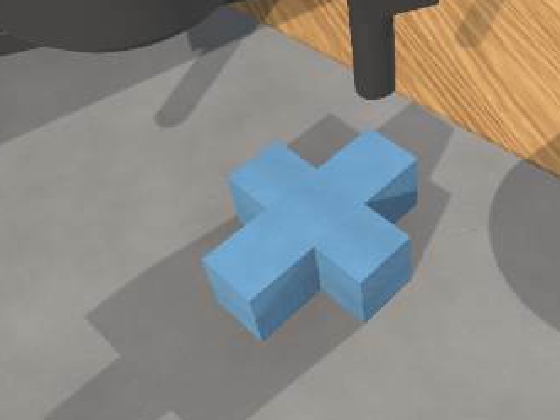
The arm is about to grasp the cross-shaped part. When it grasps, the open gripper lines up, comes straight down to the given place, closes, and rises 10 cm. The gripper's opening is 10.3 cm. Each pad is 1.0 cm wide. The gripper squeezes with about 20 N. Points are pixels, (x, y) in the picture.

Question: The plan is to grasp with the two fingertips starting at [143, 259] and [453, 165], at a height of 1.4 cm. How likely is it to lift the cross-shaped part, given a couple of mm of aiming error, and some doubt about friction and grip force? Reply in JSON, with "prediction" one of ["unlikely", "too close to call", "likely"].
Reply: {"prediction": "likely"}
